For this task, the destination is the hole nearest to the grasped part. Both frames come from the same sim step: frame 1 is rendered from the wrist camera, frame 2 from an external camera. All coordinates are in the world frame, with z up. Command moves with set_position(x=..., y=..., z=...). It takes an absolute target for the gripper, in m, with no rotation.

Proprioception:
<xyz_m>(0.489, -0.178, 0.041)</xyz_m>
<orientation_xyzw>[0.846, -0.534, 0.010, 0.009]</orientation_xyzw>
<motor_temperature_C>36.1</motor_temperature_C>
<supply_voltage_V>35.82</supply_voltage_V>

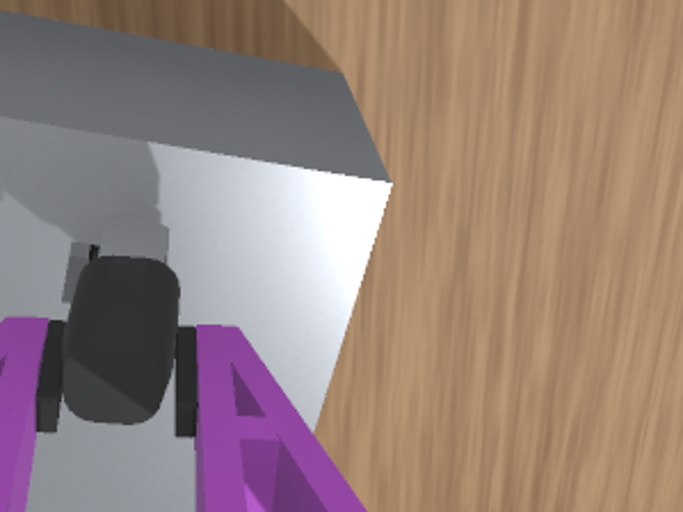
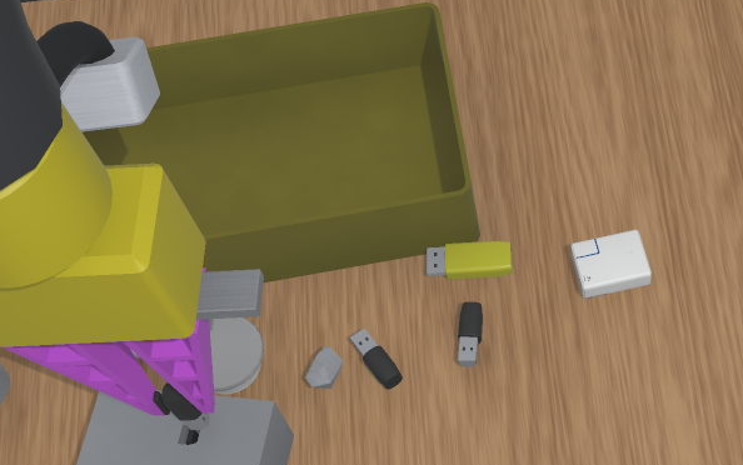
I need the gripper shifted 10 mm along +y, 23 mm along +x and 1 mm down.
set_position(x=0.512, y=-0.168, z=0.040)
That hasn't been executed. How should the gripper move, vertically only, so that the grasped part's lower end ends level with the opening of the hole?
set_position(x=0.489, y=-0.178, z=0.039)
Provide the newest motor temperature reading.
36.1 C
